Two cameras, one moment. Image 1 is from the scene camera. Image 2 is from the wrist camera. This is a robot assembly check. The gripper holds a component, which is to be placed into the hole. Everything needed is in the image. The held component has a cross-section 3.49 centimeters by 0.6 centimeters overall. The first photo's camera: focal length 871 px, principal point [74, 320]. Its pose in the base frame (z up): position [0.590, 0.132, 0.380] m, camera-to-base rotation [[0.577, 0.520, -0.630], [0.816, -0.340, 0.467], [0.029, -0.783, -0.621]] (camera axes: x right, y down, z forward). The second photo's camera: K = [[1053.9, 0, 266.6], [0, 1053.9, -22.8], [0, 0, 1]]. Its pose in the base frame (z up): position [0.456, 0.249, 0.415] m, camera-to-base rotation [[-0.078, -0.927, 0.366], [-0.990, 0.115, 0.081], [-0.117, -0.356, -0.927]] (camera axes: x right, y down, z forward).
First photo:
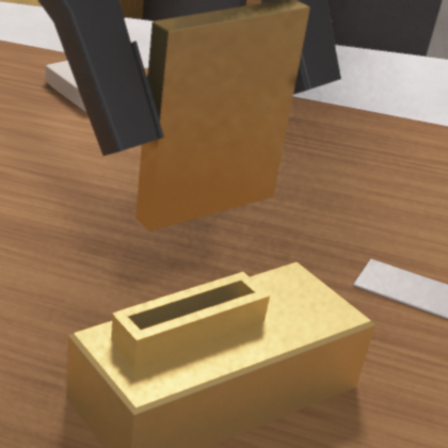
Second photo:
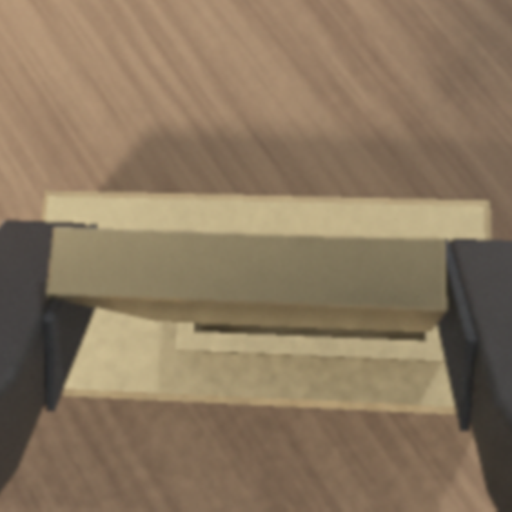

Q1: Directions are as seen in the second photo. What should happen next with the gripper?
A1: It's lined up and straight, so slide it straight in.
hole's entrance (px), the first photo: [192, 304]
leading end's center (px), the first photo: [205, 208]
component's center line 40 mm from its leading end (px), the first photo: [229, 39]
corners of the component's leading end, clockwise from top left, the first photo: [135, 219], [257, 186], [273, 197], [149, 232]
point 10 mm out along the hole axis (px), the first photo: [197, 271]
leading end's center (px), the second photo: [292, 301]
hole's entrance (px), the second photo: [308, 314]
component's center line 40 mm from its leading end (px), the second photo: [250, 272]
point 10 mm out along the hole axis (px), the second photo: [303, 310]
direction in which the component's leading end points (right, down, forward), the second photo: [0.12, 0.35, 0.93]
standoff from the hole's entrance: 28.2 mm
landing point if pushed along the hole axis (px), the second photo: [309, 315]
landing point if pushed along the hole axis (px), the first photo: [192, 304]

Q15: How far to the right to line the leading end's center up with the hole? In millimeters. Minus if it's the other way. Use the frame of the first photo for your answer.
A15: 0.1
